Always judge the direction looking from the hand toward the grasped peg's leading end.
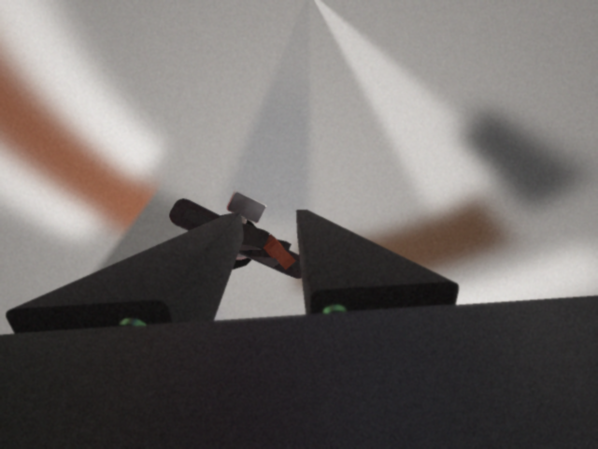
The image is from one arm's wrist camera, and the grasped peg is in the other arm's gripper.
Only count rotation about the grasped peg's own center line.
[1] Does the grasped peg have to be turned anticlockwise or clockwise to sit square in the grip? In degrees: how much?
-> 22° clockwise
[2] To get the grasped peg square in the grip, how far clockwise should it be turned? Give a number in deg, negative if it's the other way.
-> +22
